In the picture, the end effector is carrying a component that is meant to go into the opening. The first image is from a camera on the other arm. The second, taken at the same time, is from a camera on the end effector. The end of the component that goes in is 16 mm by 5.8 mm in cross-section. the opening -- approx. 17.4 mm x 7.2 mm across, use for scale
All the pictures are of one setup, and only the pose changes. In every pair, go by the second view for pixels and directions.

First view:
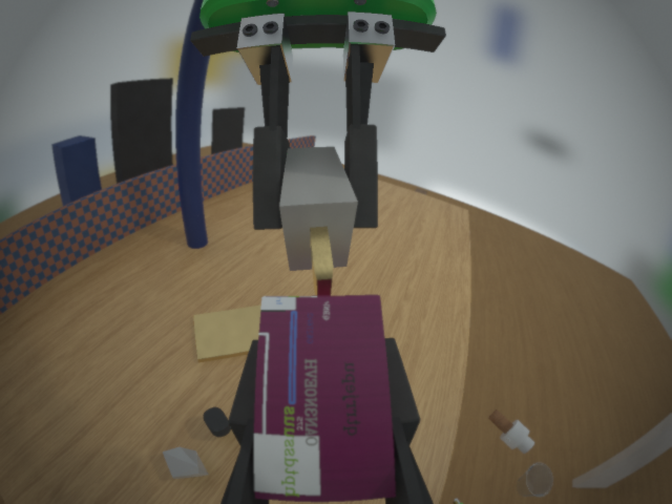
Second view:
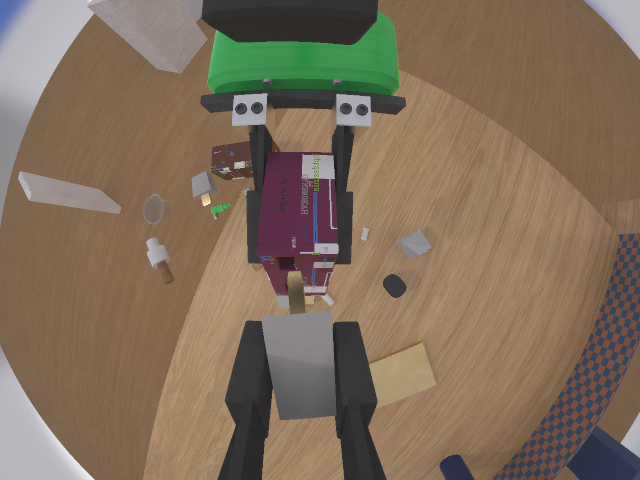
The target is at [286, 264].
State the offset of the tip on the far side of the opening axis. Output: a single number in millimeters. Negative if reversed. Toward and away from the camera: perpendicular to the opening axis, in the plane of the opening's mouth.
-3.9

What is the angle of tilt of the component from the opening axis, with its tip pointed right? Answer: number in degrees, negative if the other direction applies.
-6

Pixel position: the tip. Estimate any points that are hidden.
[295, 275]

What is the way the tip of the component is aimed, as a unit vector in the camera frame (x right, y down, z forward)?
[-0.11, -0.91, 0.41]

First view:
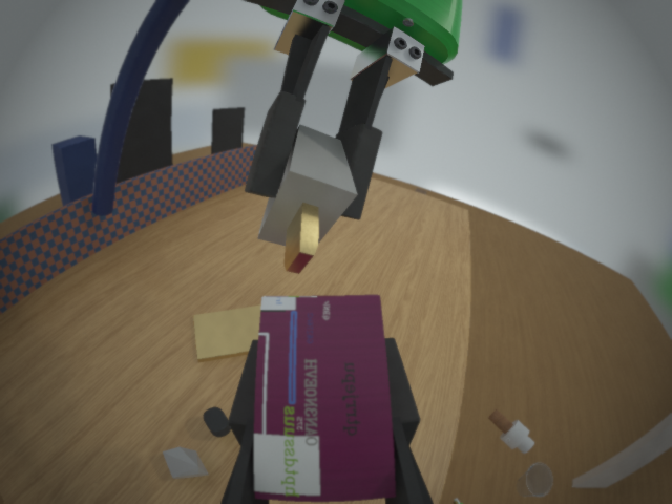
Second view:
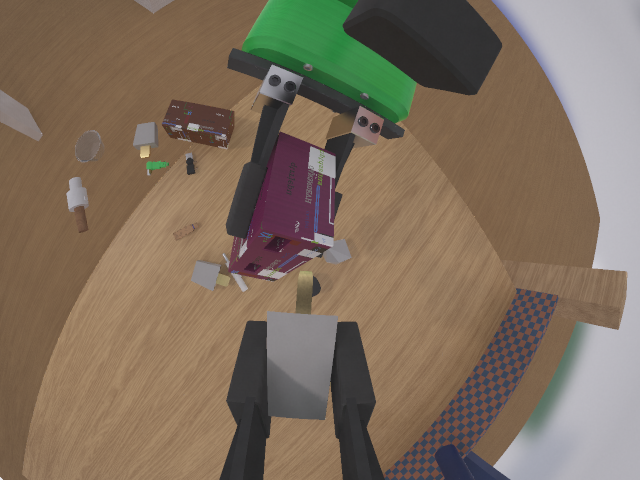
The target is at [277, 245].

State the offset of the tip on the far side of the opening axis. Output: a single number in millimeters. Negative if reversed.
-2.7

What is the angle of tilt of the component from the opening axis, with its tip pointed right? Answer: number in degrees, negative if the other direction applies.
0

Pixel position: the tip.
[306, 275]

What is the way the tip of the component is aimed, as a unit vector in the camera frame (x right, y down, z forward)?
[0.05, -0.91, 0.41]

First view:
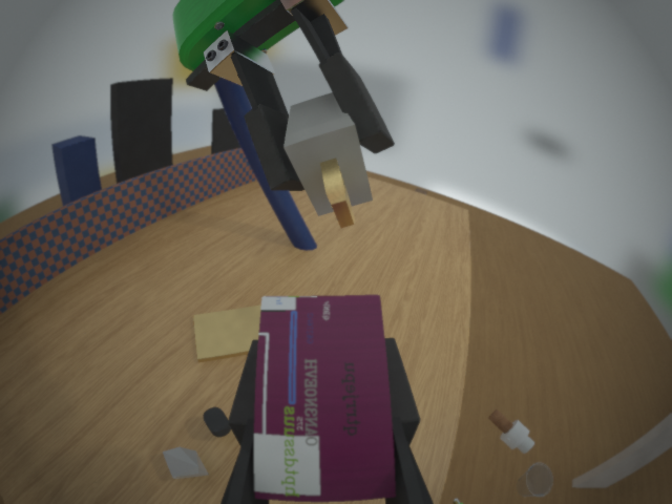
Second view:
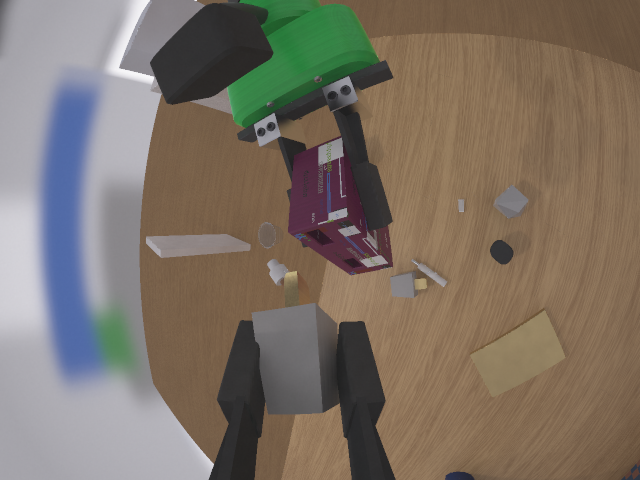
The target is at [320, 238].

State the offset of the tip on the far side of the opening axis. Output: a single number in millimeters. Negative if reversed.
-12.6

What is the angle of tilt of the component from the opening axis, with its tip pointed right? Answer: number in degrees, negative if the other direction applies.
-6

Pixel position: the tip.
[296, 277]

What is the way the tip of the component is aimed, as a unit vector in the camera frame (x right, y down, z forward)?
[-0.10, -0.85, 0.52]

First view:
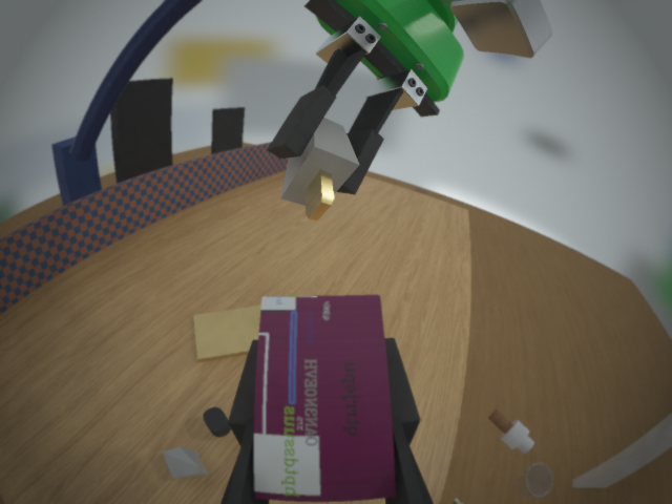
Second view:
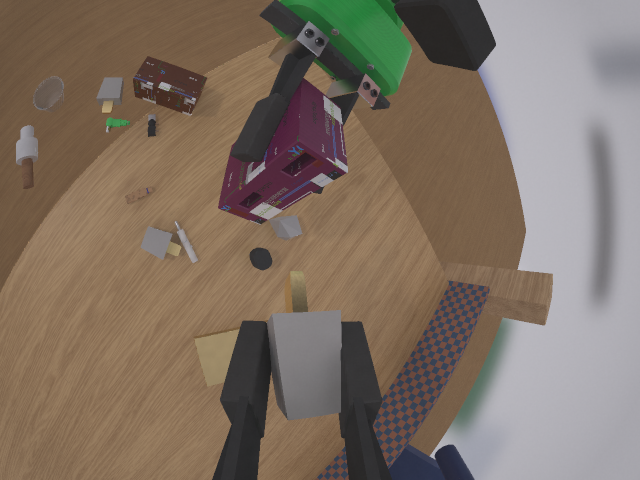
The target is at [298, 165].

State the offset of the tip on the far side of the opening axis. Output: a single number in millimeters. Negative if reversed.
10.8

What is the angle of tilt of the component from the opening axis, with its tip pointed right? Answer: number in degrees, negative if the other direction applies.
-5

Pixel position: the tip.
[293, 275]

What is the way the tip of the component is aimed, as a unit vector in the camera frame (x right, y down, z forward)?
[-0.11, -0.90, 0.42]
